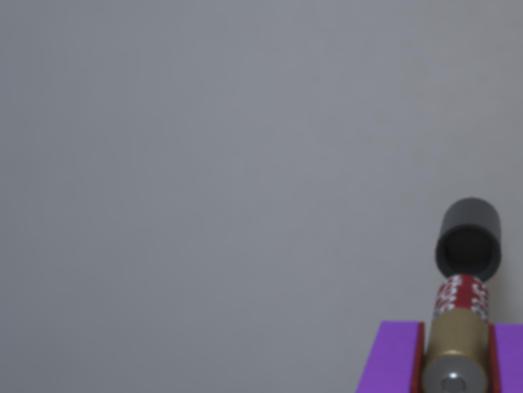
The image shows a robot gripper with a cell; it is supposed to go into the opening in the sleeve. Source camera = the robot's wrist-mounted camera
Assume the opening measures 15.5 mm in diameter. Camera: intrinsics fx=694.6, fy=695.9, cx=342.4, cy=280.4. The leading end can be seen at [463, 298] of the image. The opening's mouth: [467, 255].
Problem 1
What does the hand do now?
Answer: It's lined up and straight, so guide it straight in.
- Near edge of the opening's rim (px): [470, 233]
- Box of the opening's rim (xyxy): [444, 233, 491, 277]
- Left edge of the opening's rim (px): [444, 253]
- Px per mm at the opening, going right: 3.1
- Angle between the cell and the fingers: 2°
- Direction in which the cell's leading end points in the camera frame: [0.20, -0.34, 0.92]
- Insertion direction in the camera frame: [0.20, -0.34, 0.92]
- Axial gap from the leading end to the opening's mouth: 37.0 mm
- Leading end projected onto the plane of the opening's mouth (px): [467, 256]
